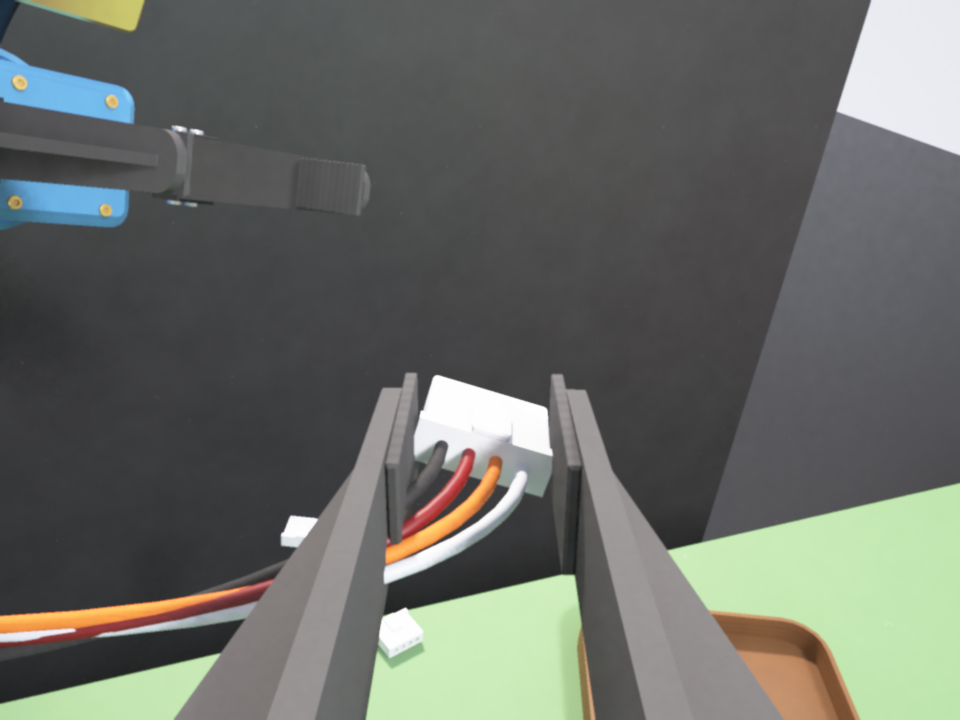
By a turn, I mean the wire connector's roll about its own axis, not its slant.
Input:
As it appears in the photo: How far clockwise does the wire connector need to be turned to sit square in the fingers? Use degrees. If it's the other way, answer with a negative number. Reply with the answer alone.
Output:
-17
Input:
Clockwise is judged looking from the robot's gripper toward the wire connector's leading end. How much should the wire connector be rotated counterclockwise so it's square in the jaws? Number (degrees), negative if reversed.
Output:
17
